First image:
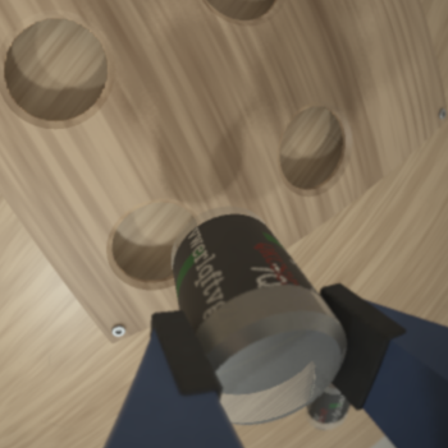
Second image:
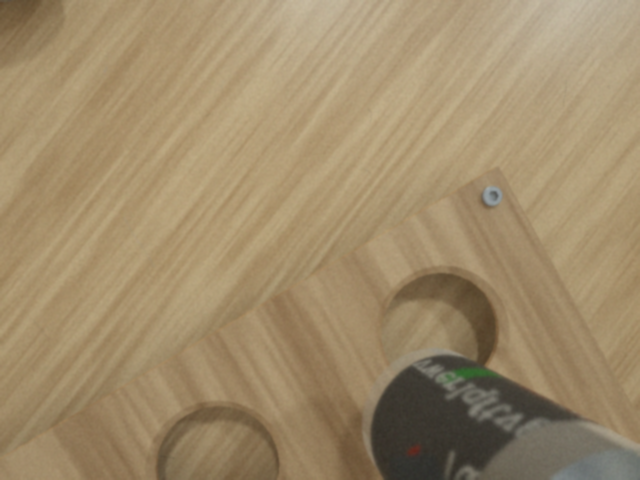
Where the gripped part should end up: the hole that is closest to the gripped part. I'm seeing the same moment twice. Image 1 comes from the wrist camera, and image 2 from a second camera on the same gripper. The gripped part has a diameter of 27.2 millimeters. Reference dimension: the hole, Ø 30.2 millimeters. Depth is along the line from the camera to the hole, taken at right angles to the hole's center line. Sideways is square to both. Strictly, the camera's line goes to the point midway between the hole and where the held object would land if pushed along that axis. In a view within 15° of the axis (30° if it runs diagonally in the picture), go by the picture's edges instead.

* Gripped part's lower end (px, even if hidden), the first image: [221, 251]
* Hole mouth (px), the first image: [158, 247]
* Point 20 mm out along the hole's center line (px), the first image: [173, 280]
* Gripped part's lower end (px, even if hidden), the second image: [425, 414]
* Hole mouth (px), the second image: [442, 334]
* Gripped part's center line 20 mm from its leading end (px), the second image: [480, 463]
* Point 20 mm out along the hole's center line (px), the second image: [474, 355]
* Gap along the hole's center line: 23.9 mm
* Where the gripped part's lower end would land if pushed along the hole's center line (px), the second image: [397, 377]
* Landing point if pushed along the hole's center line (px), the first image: [194, 216]

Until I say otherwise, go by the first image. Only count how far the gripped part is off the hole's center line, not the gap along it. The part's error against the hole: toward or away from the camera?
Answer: Toward

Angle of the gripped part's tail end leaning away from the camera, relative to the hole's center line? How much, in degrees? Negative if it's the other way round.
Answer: -5

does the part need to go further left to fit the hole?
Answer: yes

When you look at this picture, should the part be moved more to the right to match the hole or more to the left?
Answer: left

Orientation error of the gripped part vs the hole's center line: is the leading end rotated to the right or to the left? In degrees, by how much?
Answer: Right, 7°

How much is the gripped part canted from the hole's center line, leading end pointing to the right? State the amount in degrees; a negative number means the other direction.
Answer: 7

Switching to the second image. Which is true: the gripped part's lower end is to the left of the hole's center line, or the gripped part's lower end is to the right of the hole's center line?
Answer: Left

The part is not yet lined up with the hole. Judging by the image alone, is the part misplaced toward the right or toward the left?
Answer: Toward the left

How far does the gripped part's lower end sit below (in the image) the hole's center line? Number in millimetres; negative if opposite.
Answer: 10.5
